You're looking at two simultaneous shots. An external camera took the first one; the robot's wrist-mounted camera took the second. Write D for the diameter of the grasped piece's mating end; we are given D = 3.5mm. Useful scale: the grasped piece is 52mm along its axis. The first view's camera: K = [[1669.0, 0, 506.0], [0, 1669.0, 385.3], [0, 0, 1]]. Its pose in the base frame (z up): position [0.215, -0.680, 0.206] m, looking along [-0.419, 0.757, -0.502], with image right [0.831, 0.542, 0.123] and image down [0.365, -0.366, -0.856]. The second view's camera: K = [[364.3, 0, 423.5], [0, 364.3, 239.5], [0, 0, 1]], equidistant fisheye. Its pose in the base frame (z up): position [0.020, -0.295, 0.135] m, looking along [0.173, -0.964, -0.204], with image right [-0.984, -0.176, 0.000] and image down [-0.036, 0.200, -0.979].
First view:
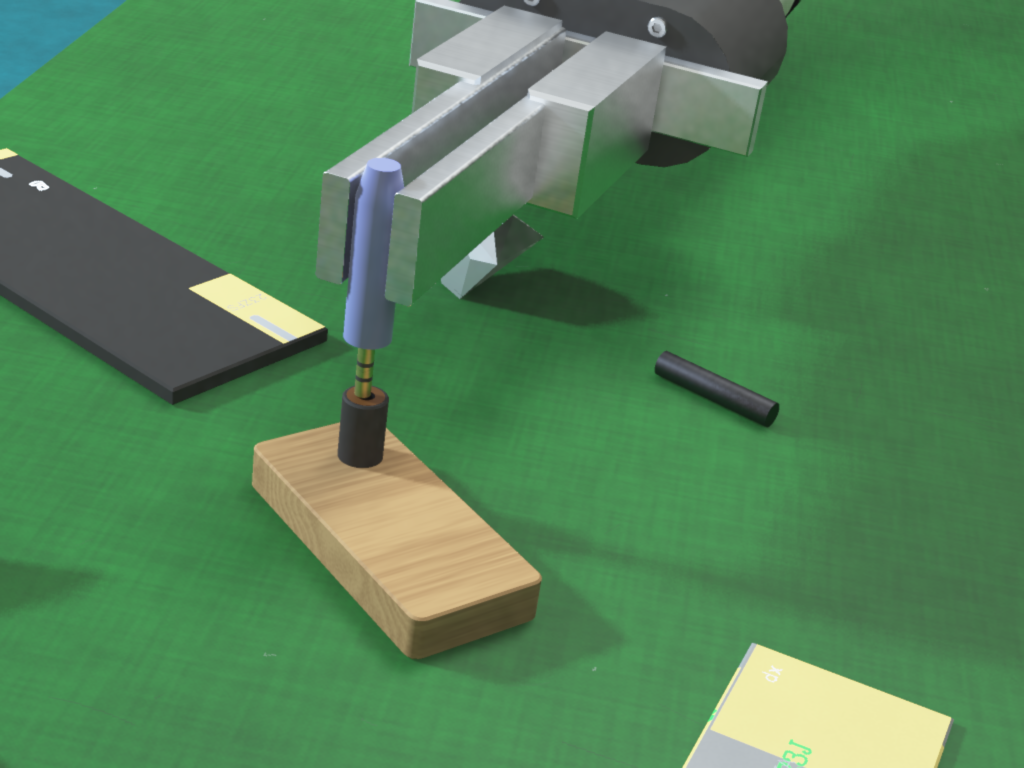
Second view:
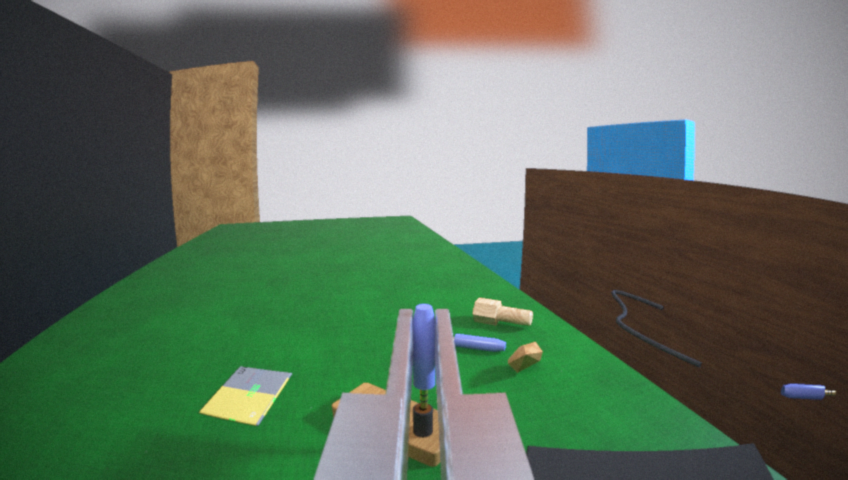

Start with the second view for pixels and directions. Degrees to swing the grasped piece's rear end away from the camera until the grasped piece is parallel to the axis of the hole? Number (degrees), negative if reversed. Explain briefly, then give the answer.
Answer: If it were straight, the grasped piece would be seen about 52° from end-on
It's seen about 52° from end-on
Its rear end leans 52 - 52 = 0°
Answer: 0
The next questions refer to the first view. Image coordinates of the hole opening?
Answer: [365, 395]
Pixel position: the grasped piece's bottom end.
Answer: [362, 395]
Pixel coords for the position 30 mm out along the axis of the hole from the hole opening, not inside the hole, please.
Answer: [378, 268]
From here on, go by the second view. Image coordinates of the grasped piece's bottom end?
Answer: [424, 407]
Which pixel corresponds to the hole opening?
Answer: [422, 408]
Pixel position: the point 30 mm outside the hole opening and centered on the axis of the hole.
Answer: [422, 354]
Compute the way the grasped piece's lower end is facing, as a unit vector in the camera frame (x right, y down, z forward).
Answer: [0.00, 0.98, 0.20]
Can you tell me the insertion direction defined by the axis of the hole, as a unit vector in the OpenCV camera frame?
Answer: [0.00, 0.98, 0.20]
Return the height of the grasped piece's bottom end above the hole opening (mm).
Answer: 0.2
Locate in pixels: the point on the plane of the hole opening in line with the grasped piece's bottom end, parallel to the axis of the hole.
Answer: [424, 407]
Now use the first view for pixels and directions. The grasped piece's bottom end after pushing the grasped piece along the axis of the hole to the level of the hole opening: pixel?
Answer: [362, 396]
